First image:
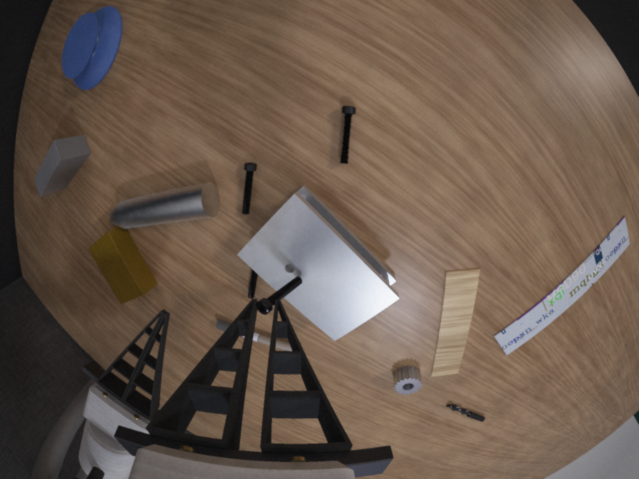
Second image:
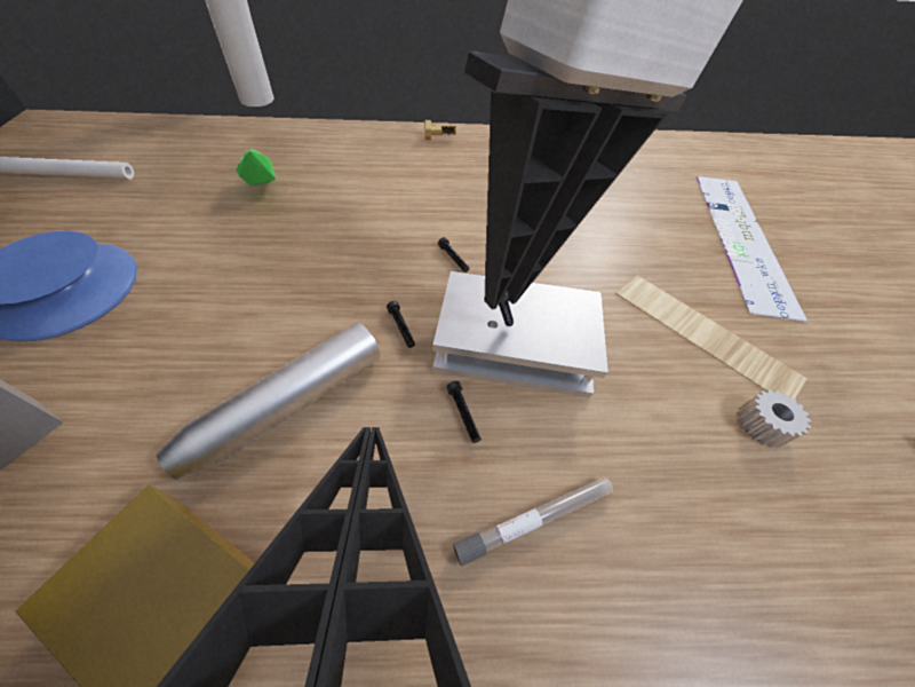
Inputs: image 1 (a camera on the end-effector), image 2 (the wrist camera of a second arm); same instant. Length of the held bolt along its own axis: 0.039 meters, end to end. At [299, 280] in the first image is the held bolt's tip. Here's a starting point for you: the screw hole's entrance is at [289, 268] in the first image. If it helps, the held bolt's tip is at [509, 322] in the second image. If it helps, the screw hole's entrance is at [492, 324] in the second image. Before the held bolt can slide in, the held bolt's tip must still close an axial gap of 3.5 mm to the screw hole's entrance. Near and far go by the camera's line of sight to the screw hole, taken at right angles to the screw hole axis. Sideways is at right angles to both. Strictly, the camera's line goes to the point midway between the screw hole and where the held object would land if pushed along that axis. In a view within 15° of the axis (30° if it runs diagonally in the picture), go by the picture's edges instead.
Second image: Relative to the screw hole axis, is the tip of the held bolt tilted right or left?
Right
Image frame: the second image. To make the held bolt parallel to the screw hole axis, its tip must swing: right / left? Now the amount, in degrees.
Left, 14 degrees
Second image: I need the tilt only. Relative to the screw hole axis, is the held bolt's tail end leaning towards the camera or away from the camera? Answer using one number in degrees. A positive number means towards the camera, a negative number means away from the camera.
17
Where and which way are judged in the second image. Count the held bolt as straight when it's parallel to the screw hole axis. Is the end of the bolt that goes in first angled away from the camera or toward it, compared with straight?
away
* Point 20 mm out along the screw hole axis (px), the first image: [281, 283]
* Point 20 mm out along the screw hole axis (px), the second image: [497, 302]
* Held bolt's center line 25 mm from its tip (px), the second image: [503, 302]
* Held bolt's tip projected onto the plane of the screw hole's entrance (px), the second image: [508, 326]
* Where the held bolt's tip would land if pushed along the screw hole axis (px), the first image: [300, 277]
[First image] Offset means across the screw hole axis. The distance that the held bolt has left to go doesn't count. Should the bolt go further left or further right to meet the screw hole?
left
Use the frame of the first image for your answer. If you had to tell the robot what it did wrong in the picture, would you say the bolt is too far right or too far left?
I'd say it's too far right.
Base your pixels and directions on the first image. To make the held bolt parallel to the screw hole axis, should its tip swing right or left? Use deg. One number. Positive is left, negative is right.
20
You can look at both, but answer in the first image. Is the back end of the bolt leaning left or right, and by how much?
Left, 20°
